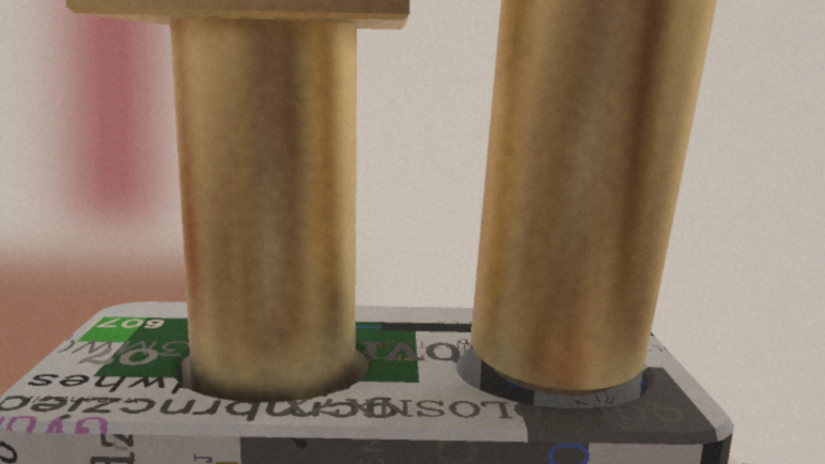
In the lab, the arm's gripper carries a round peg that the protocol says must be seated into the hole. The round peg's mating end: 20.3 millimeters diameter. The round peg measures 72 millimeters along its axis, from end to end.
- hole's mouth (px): (550, 366)
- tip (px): (554, 359)
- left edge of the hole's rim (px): (457, 357)
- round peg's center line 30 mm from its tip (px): (590, 105)
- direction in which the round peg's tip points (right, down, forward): [-0.04, 0.90, 0.43]
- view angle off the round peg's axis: 62°
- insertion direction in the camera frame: [-0.02, 0.95, 0.30]
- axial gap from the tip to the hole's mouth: 0.3 cm
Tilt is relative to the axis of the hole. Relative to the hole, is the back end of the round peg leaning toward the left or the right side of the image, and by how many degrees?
Toward the right side, 3 degrees
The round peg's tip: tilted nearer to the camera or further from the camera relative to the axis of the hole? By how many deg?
further, 8°
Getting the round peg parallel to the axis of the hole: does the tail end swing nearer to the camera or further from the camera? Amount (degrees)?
further, 8°
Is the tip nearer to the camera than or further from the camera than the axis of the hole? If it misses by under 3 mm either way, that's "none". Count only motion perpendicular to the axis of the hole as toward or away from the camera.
nearer
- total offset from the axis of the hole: 0.4 cm
